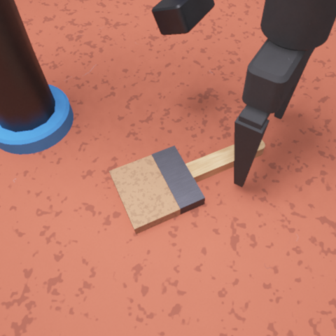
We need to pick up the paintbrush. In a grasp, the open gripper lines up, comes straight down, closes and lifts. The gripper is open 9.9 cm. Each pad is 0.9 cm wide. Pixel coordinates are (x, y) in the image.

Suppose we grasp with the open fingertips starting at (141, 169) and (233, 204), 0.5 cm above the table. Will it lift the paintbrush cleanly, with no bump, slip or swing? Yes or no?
No
